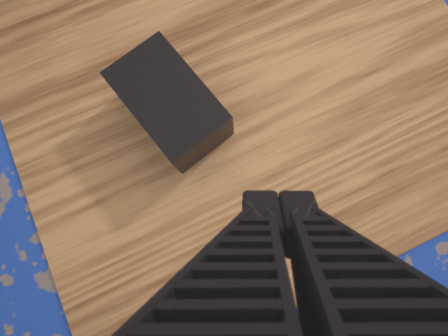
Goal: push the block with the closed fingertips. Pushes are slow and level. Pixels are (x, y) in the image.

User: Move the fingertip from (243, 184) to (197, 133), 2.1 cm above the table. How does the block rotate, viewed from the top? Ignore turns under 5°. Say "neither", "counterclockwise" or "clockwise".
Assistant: neither
